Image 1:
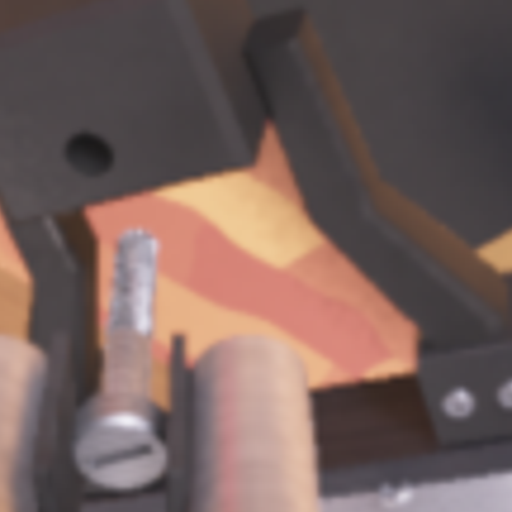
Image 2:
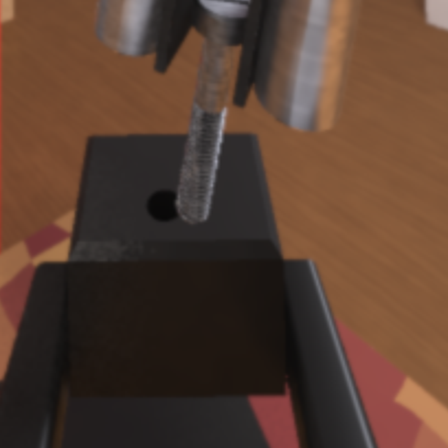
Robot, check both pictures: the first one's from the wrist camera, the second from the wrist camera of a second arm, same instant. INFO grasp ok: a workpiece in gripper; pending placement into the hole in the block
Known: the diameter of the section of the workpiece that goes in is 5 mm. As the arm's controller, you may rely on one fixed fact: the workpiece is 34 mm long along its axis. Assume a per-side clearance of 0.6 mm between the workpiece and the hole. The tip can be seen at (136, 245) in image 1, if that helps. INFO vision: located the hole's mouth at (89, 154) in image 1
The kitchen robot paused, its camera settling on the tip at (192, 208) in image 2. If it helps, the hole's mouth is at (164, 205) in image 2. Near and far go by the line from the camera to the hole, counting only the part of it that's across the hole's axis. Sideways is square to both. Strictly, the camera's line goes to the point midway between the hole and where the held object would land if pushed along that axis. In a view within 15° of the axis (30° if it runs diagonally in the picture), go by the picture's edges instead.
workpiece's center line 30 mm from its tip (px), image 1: (122, 429)
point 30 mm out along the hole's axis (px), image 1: (11, 314)
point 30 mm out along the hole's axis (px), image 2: (160, 28)
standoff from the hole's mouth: 7.6 mm
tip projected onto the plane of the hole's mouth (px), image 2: (193, 257)
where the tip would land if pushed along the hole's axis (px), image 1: (150, 208)

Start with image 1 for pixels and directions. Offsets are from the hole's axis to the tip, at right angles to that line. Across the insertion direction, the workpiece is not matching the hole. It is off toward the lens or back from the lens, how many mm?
Back from the lens, 3.6 mm.

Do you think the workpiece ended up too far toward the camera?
No

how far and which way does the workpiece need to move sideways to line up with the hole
9.4 mm left

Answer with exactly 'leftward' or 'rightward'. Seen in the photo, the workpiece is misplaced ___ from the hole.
rightward

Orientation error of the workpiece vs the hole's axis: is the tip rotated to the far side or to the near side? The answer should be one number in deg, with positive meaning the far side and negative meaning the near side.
4

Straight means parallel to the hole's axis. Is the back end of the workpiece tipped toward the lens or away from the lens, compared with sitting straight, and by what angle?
Toward the lens, 4°

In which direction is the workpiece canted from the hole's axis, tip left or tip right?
left

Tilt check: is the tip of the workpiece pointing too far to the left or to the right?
left

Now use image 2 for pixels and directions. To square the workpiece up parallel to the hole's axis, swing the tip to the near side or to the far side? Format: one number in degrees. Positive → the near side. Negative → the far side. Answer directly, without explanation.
3

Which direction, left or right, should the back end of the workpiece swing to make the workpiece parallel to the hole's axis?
left
